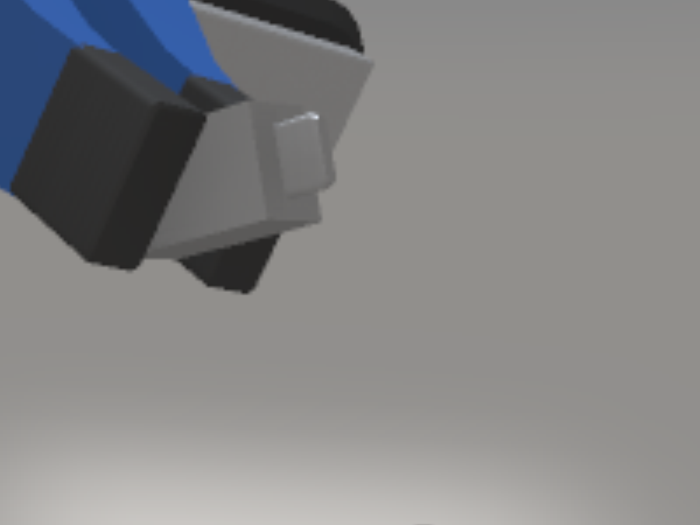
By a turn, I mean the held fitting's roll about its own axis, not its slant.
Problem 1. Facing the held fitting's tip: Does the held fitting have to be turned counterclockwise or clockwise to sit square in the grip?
clockwise
